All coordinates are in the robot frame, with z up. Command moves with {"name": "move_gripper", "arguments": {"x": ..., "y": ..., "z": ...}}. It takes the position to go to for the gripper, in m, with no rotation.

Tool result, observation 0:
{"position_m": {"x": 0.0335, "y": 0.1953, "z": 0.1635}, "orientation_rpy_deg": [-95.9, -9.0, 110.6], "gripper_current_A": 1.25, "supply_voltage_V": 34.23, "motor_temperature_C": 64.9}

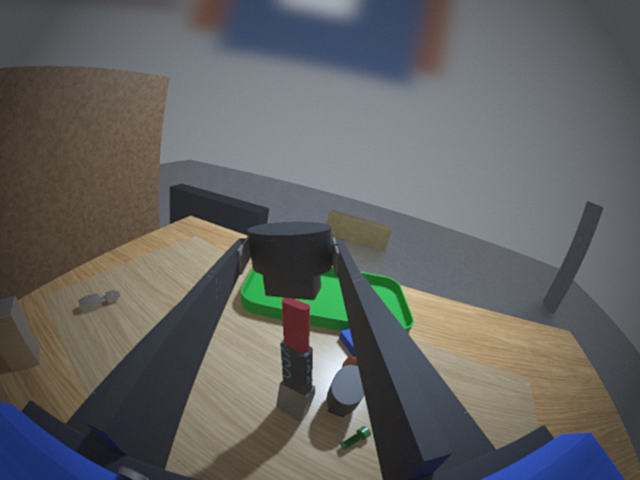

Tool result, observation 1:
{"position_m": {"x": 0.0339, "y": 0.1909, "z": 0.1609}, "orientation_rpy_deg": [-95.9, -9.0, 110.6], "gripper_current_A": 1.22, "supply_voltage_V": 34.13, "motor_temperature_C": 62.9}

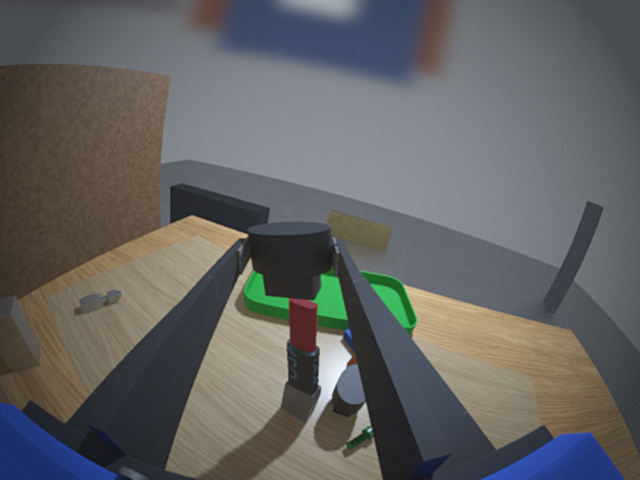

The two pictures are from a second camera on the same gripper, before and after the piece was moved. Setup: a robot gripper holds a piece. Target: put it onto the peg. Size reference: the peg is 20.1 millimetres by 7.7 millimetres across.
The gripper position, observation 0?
{"x": 0.0335, "y": 0.1953, "z": 0.1635}
